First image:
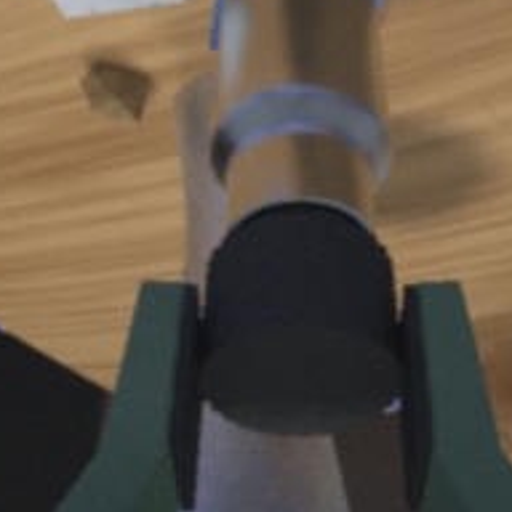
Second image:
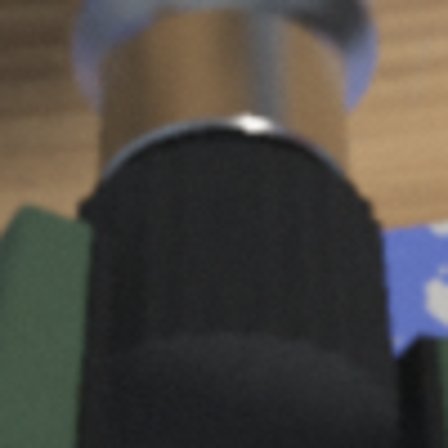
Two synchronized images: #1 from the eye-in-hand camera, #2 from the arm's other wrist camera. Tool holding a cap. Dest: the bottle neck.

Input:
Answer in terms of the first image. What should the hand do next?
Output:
It's lined up and straight, so push it straight on.
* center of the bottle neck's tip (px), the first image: (300, 250)
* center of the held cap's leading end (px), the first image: (300, 275)
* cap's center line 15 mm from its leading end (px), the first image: (300, 354)
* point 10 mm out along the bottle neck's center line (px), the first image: (300, 300)
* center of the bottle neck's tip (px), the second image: (224, 211)
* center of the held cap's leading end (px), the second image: (225, 249)
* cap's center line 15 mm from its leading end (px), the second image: (224, 383)
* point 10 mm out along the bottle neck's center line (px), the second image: (224, 295)
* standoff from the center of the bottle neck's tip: 5 mm
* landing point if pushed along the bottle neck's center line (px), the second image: (225, 209)
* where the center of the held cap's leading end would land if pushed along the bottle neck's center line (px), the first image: (300, 252)
